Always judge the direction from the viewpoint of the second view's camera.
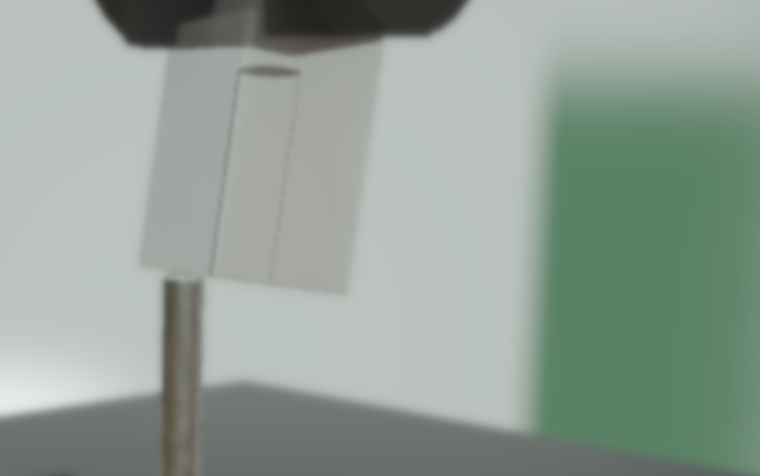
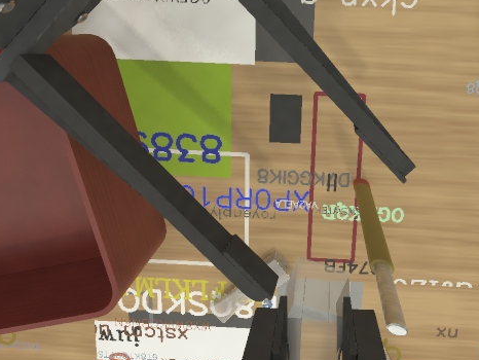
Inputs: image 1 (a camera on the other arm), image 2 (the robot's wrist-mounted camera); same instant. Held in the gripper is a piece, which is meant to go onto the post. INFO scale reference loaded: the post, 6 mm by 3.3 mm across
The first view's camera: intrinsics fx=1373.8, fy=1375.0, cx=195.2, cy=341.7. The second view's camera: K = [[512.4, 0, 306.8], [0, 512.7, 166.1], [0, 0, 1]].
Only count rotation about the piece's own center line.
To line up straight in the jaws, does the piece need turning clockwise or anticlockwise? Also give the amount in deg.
19° anticlockwise
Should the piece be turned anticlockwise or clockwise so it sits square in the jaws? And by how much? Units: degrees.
19° anticlockwise
